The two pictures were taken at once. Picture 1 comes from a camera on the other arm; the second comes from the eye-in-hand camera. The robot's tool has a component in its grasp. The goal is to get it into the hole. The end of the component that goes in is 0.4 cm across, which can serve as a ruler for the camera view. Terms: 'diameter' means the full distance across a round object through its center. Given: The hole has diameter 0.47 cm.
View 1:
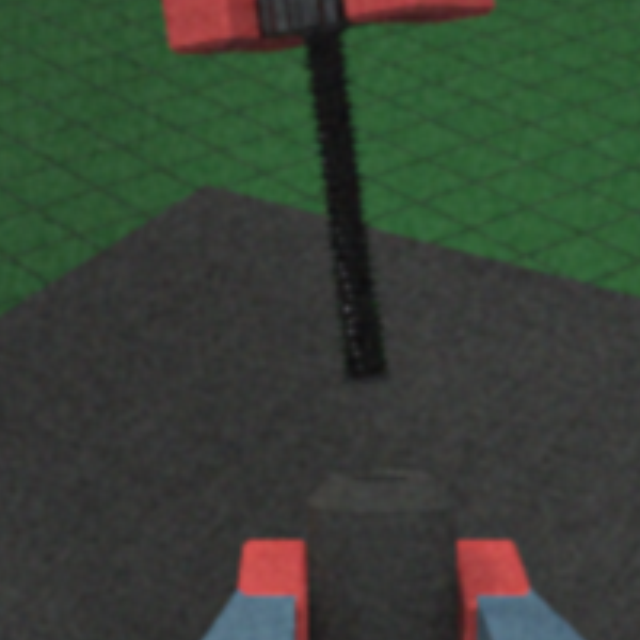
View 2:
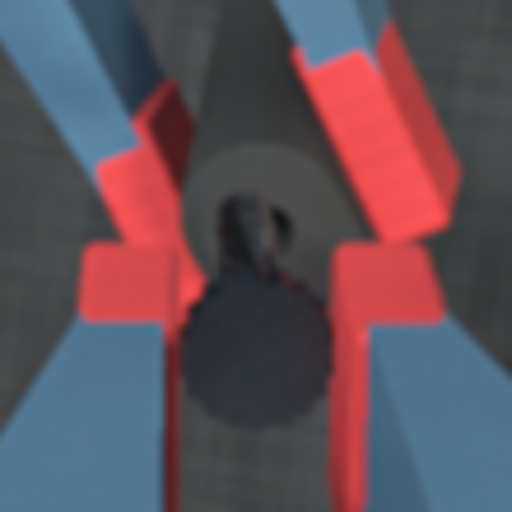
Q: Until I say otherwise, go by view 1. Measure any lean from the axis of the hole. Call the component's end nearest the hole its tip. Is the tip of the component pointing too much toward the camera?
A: No
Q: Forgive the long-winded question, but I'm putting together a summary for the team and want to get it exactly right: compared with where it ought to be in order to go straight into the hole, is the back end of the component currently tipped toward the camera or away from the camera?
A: Toward
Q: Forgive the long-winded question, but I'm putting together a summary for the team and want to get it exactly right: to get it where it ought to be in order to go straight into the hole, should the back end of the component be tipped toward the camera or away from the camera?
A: Away
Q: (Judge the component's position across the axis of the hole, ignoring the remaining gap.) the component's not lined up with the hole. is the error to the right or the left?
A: to the left
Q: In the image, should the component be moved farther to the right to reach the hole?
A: Yes
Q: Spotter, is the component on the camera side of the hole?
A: Yes
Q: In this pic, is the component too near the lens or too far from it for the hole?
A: Too near
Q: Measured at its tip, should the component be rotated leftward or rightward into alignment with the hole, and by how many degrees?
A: Leftward, 7°
